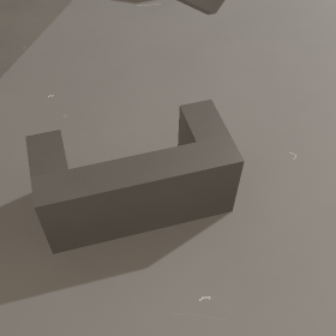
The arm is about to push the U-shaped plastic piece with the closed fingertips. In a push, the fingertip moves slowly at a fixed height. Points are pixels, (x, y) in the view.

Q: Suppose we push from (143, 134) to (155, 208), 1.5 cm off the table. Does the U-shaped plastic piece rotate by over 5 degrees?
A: Yes
